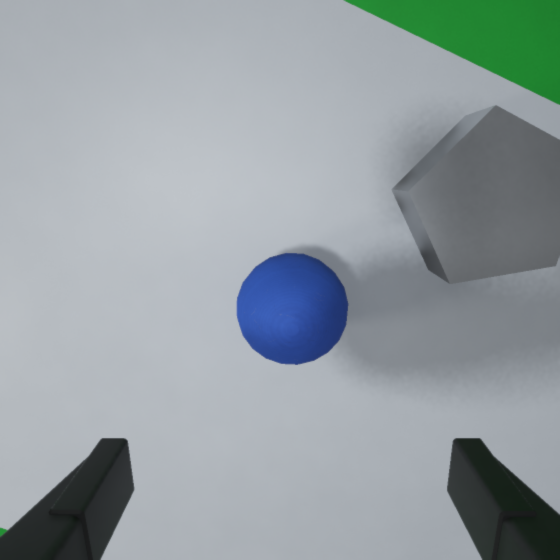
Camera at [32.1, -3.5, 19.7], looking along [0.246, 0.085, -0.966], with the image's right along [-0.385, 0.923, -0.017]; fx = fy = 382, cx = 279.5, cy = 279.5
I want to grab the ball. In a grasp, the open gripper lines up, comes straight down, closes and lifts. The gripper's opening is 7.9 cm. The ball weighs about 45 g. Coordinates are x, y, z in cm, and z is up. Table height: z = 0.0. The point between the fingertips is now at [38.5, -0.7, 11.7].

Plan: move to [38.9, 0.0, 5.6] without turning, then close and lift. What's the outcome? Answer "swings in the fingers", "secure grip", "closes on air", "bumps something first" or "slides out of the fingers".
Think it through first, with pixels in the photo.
Open fingertips: [203, 370] and [397, 370]
Their height above the table: 5.6 cm
Way in: clear.
Between the pads: nothing. They close 0.6 cm short of it.
Answer: closes on air
